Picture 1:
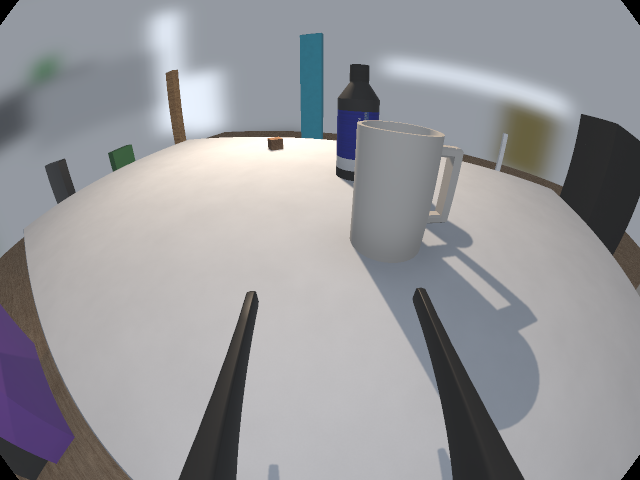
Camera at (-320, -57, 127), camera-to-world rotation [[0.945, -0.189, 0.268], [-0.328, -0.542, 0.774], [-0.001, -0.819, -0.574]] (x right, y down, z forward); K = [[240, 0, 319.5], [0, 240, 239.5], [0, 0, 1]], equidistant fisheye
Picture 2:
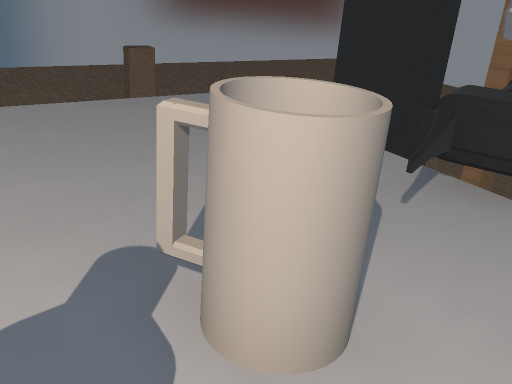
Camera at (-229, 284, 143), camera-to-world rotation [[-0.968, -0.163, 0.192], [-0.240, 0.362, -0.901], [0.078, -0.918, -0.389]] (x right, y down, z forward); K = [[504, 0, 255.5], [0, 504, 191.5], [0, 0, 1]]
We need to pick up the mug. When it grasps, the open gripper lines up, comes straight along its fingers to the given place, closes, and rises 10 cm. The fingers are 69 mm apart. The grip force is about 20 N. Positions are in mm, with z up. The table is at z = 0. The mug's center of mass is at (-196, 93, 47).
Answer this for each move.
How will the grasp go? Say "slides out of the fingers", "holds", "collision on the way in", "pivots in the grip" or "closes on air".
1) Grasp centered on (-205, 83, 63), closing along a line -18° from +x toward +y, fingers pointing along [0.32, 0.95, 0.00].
holds
